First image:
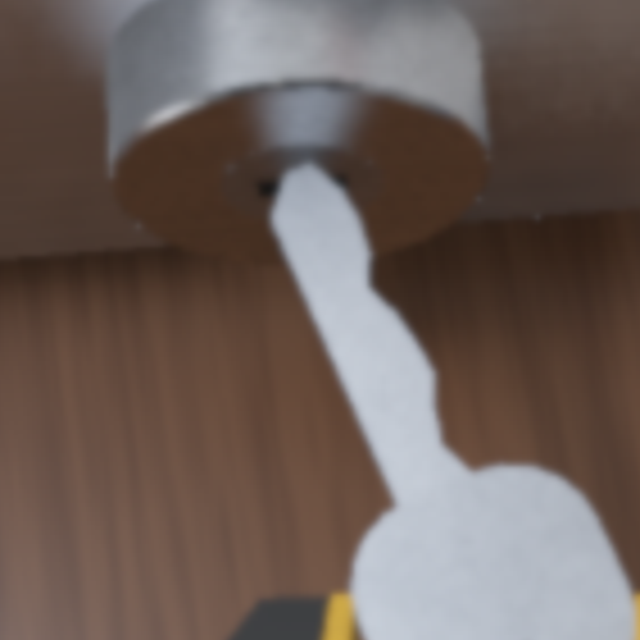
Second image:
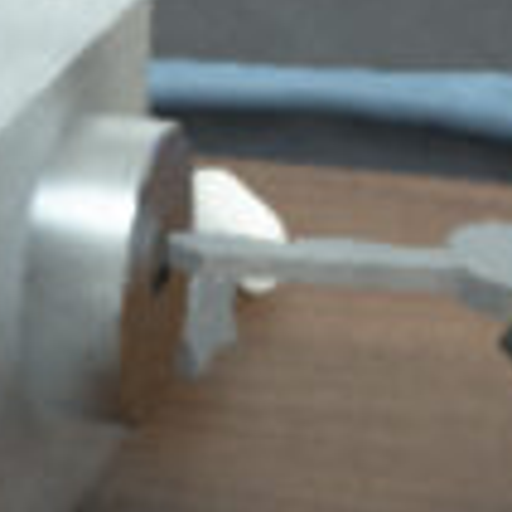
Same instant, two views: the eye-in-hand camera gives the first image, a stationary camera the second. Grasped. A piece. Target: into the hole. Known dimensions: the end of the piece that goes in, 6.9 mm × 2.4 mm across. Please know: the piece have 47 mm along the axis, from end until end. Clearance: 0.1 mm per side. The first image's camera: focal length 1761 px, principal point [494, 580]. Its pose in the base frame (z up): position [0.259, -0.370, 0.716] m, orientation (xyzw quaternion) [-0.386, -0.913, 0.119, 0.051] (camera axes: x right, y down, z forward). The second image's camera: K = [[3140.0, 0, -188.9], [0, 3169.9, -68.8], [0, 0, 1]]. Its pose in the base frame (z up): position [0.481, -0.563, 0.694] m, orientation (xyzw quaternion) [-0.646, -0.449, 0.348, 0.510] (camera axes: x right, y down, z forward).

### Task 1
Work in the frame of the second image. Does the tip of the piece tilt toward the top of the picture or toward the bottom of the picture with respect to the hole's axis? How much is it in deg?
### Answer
4° down

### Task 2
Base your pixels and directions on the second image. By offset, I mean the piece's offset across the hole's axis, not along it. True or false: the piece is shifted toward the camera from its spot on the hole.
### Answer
True

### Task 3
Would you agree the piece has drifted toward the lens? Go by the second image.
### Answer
Yes

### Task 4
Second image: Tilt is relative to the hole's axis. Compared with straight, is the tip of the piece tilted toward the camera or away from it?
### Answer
The tip is tilted 19° toward the camera.
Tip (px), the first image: [299, 174]
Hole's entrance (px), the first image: [302, 185]
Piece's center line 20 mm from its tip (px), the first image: [401, 401]
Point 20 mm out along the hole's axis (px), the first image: [317, 423]
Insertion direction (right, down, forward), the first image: [-0.09, -0.96, 0.26]
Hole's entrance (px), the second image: [161, 276]
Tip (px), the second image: [168, 249]
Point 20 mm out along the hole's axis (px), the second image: [365, 303]
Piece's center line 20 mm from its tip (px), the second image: [372, 263]
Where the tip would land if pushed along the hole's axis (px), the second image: [162, 249]
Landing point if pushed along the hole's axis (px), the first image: [299, 168]
